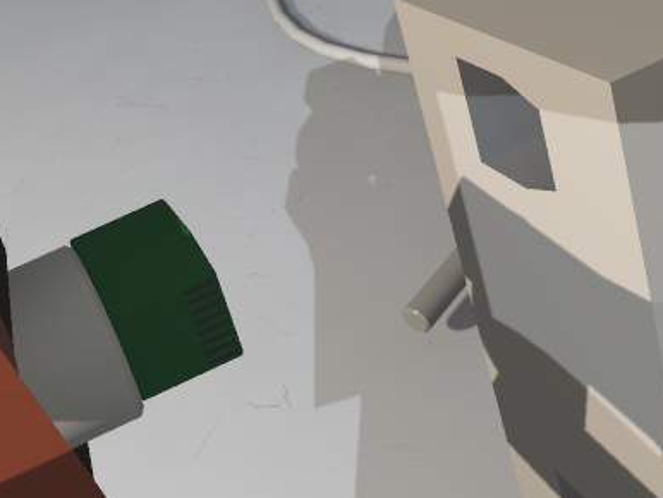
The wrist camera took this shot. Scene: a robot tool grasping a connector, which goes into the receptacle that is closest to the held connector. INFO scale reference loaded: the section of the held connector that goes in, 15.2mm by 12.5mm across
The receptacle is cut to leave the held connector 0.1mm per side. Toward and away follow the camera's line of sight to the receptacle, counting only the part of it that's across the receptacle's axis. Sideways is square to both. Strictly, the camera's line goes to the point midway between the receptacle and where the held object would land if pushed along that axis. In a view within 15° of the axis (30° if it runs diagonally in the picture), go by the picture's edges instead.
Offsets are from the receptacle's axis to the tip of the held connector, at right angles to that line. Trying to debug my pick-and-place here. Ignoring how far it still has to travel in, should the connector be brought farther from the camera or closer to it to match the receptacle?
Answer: Farther
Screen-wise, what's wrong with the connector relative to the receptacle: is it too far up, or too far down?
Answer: It's too far down on the screen.
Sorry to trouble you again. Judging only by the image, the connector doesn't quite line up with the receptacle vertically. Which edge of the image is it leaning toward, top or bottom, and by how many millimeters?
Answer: Bottom, 1.4 mm
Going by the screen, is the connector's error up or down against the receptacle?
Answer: The error is down on the screen.
